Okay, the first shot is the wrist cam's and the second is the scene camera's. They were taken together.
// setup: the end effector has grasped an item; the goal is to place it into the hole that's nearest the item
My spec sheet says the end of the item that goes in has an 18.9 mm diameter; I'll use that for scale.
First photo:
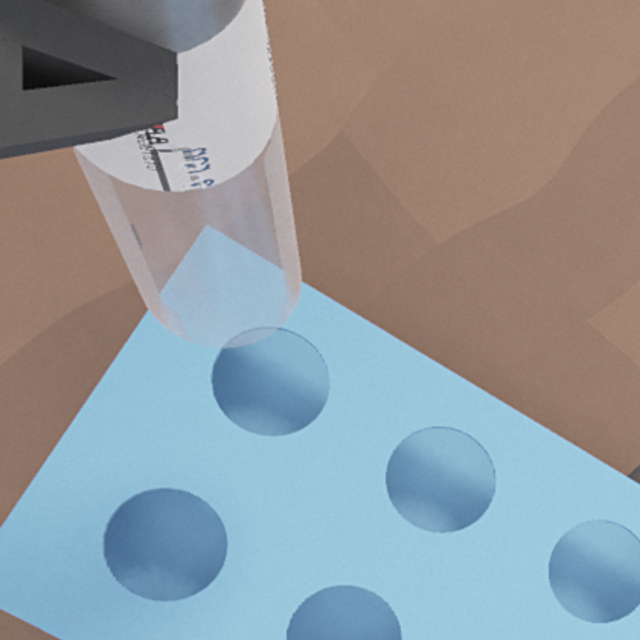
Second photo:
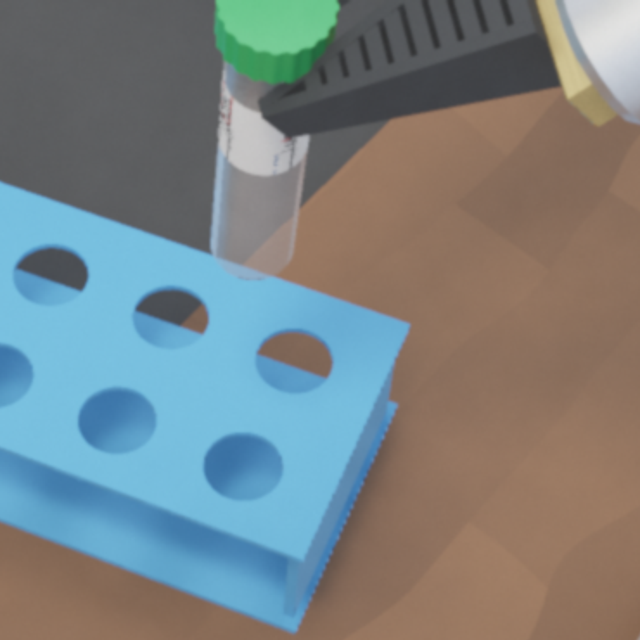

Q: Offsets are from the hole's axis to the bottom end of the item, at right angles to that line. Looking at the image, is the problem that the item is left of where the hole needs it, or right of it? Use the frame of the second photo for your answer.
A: It's left of it.

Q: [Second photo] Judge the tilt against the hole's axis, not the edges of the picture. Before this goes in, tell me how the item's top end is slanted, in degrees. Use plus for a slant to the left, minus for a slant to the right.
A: -1.6°

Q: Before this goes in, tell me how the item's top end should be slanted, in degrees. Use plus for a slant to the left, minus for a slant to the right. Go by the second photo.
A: +1.6°

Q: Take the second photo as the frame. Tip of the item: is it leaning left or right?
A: Left.

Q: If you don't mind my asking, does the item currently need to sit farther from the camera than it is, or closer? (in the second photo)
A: closer

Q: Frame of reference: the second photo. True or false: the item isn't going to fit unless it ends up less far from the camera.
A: True

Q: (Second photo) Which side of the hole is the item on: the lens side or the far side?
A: the far side

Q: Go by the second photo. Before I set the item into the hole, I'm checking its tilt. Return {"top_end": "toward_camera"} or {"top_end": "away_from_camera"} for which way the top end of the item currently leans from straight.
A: {"top_end": "toward_camera"}

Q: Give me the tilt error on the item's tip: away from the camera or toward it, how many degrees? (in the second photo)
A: Away from the camera, 5.4°
